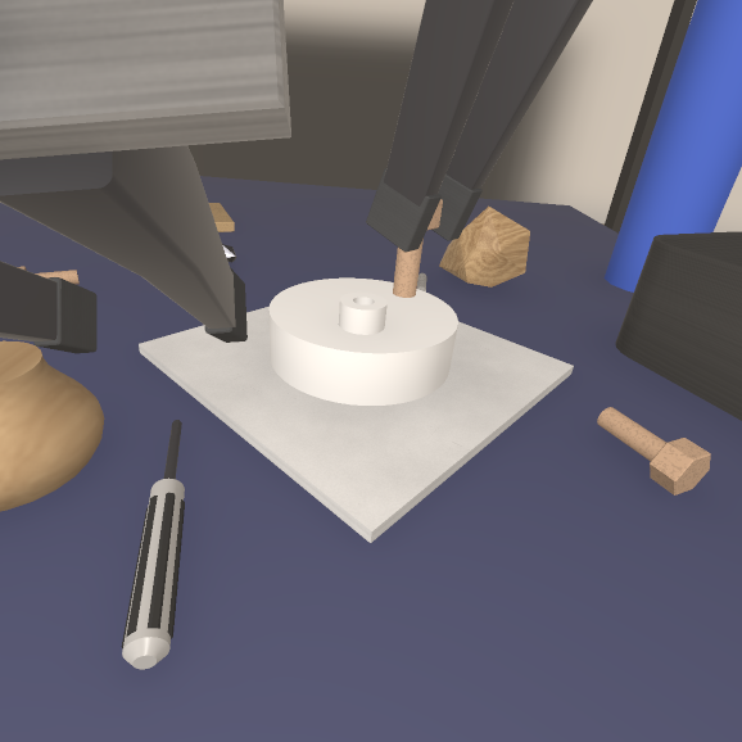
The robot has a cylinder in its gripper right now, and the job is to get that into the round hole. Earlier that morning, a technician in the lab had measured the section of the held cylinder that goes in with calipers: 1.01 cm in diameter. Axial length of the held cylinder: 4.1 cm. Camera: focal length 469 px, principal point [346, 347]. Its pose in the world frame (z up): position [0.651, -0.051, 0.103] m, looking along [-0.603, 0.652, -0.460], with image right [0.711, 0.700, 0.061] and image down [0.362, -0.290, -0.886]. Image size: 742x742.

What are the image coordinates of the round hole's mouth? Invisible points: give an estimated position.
[363, 300]
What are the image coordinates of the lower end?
[404, 293]
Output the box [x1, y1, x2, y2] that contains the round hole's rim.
[353, 296, 374, 304]
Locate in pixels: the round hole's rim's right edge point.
[374, 301]
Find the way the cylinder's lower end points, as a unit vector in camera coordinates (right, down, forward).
[-0.06, 0.89, 0.46]
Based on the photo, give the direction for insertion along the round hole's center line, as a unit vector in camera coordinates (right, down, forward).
[-0.06, 0.89, 0.46]
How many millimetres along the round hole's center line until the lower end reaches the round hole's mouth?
11.7 mm
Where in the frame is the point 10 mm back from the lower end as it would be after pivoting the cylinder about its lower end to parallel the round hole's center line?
[406, 271]
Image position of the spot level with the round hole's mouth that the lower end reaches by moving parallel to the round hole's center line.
[401, 318]
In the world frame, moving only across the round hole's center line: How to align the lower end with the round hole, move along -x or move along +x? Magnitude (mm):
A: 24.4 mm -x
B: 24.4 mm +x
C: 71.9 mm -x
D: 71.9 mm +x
A
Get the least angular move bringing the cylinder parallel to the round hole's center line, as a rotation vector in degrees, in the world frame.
[0, 0, 0]
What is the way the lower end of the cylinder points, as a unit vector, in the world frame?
[0.00, 0.00, -1.00]
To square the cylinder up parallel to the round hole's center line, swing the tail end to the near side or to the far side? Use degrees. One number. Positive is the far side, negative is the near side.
0
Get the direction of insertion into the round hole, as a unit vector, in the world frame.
[0.00, 0.00, -1.00]
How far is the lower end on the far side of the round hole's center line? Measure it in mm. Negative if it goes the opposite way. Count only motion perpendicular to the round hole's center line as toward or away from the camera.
-16.5
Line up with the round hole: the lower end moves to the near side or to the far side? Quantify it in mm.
16.5 mm to the far side
